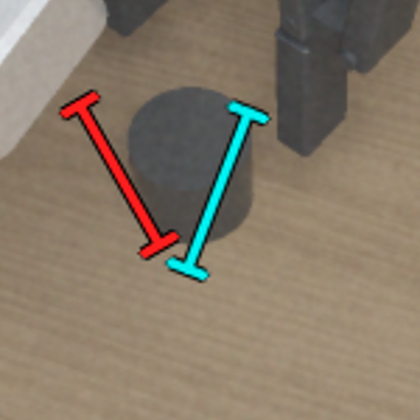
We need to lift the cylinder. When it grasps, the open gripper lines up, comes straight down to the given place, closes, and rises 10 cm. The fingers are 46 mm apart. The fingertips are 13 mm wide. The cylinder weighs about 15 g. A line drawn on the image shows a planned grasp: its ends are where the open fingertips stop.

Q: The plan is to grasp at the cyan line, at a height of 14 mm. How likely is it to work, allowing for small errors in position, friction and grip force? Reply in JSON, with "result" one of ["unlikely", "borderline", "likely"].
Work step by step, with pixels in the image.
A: Open fingertips: (187, 269) and (248, 112)
Way in: clear.
The fingers overlap it by 11 mm from their tips.
Width at the pads: 28 mm
Once gripped, the pads press on it about 10° from head-on.
Weight: about 15 g
Center of mass: (191, 166), 9 mm horizontally from the middle of where it's gripped
The pads can hold that.
Answer: {"result": "likely"}
